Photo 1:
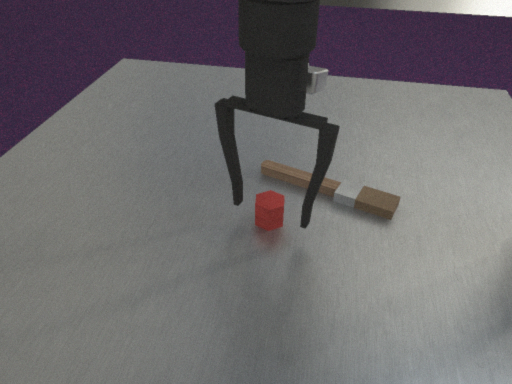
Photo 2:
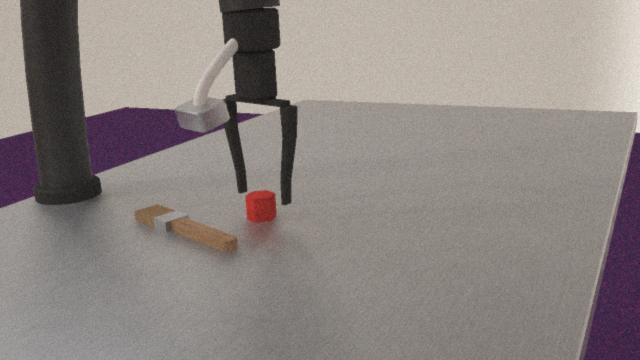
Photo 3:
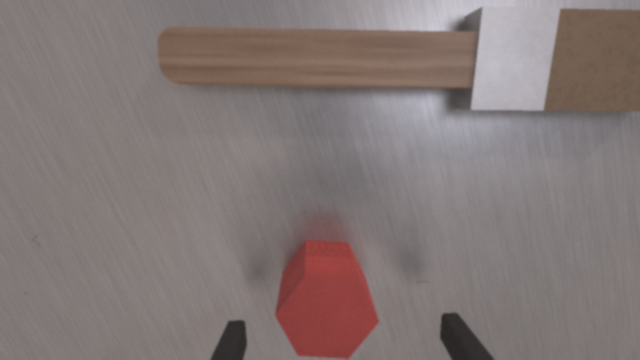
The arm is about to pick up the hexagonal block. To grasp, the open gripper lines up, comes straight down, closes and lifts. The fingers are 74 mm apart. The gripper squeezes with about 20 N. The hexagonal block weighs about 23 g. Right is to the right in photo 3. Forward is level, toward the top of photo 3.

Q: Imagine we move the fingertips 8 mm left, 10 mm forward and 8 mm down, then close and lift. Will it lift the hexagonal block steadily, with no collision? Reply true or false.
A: true

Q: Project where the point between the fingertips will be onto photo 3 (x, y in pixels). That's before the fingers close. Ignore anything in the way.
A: (322, 295)

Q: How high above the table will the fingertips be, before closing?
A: 13 mm
